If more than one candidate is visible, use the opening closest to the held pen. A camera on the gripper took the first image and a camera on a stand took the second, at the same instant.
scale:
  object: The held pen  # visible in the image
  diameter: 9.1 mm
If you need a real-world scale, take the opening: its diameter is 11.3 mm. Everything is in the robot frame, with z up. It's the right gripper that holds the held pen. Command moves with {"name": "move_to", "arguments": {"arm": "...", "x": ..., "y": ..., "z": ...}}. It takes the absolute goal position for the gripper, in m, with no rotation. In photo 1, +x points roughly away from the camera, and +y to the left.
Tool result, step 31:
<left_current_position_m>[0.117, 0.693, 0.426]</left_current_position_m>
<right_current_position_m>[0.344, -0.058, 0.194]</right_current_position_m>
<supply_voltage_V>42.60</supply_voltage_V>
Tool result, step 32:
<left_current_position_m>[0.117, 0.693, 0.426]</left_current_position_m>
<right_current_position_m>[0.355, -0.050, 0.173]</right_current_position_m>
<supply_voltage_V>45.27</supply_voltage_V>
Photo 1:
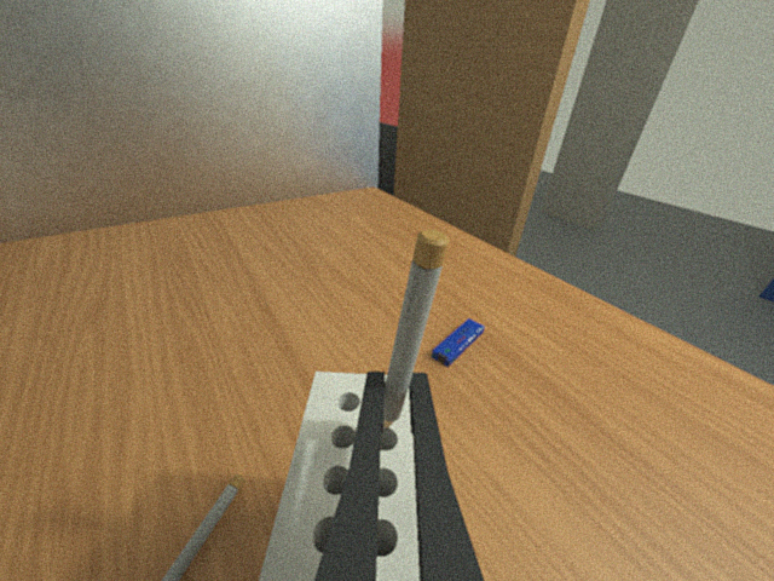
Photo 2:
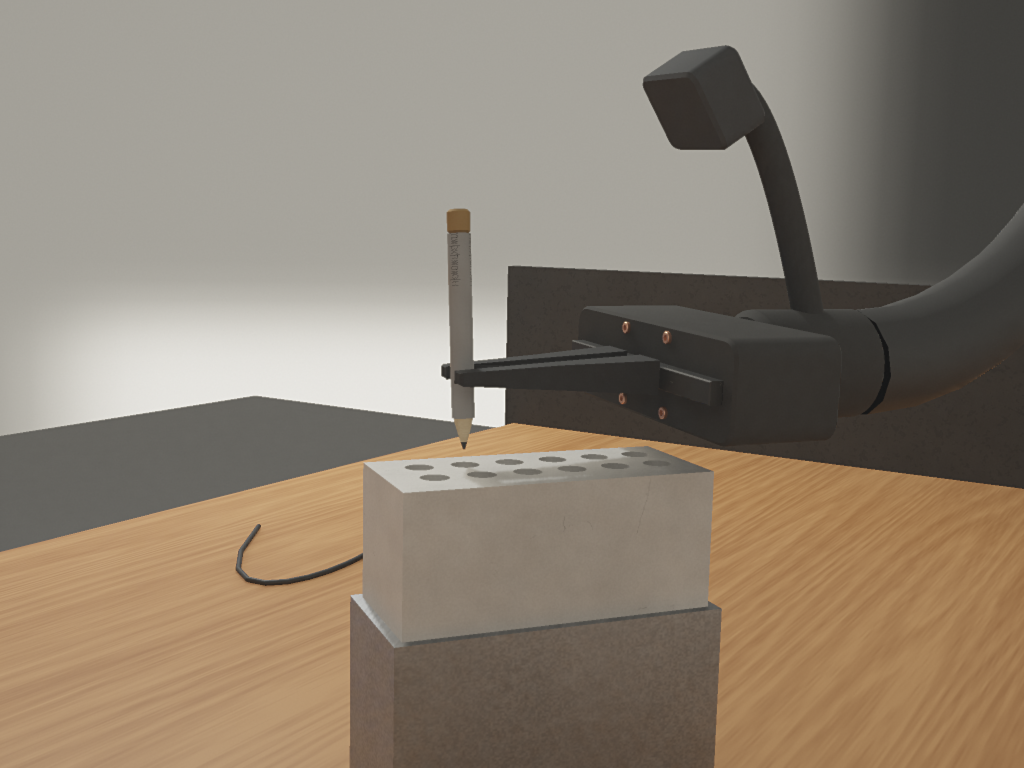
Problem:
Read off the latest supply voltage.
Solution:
45.27 V
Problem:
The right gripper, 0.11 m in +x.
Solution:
{"name": "move_to", "arguments": {"arm": "right", "x": 0.465, "y": -0.050, "z": 0.173}}
